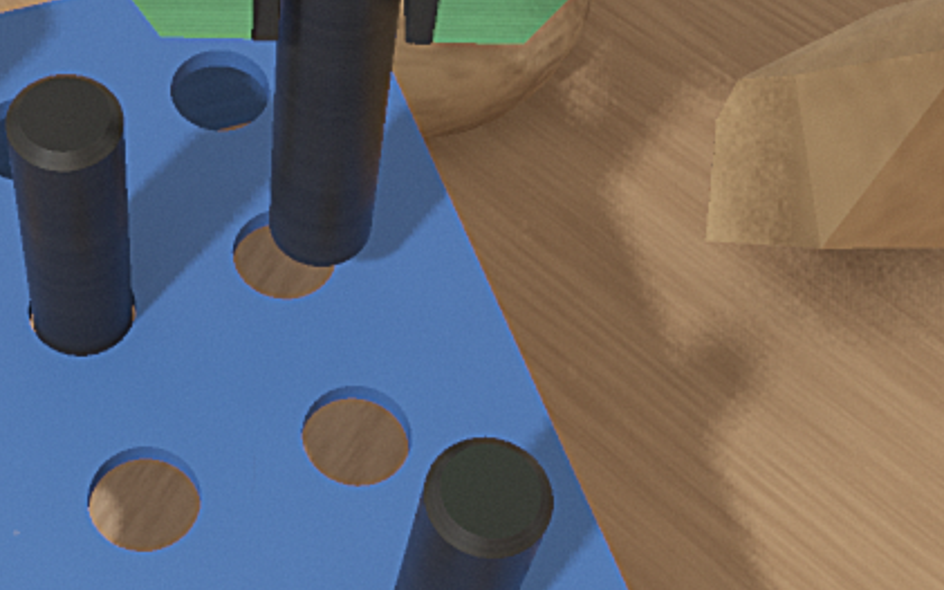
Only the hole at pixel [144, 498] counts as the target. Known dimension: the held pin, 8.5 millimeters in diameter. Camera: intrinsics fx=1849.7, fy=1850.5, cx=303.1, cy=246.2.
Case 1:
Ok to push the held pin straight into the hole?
Not yet. Shift the held pin 13 mm left and 22 mm towards the camera. Then guide it straight in.
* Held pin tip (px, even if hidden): (319, 228)
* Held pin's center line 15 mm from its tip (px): (328, 125)
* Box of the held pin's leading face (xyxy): [280, 195, 358, 262]
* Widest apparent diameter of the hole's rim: 114 px
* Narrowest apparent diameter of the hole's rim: 104 px
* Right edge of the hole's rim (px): (201, 501)
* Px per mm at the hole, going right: 12.5
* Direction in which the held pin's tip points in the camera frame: [-0.04, 0.52, 0.86]
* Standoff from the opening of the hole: 7 mm
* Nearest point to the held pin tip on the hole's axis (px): (143, 461)
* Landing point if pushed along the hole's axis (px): (314, 271)
